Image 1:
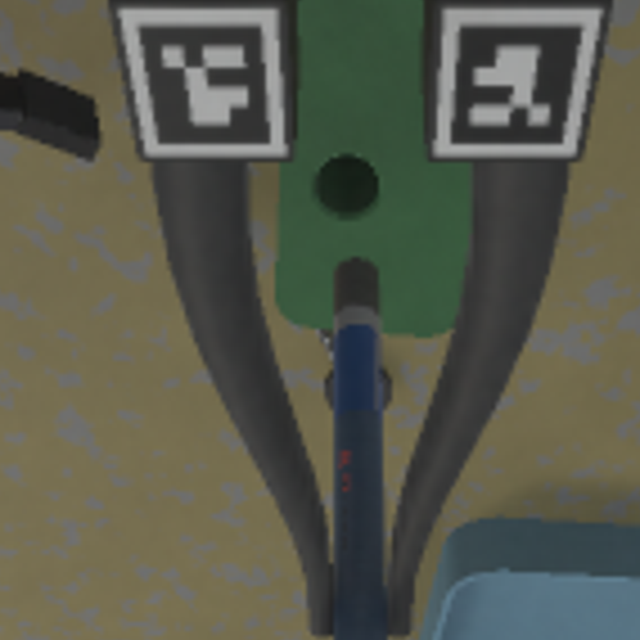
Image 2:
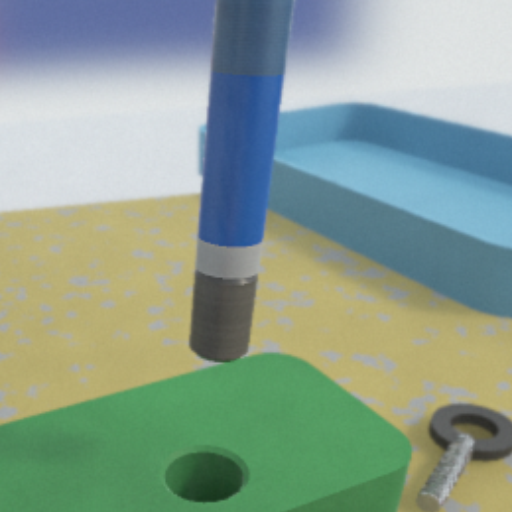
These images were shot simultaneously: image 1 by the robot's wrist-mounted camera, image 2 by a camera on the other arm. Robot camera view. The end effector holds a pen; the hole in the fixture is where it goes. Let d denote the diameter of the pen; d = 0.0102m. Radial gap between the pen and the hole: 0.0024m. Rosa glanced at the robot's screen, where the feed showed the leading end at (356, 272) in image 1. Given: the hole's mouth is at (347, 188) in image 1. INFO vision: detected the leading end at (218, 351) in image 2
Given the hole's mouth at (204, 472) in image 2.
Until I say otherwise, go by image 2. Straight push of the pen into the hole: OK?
No. Swing the pen's tail end 4 degrees left and 3 degrees toward the camera, pivoting on its leading end. Shift the pen 1.9 mm left and 4.1 mm toward the camera. Then push it straight in.
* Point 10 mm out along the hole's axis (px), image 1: (346, 216)
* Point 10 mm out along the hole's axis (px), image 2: (205, 429)
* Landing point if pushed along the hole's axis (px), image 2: (214, 459)
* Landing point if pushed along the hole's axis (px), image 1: (356, 203)
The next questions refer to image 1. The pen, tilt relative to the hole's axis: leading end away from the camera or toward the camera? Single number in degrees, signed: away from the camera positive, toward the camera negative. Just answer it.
-5
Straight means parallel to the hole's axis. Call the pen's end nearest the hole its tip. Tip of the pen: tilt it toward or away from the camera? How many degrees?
Away, 5°
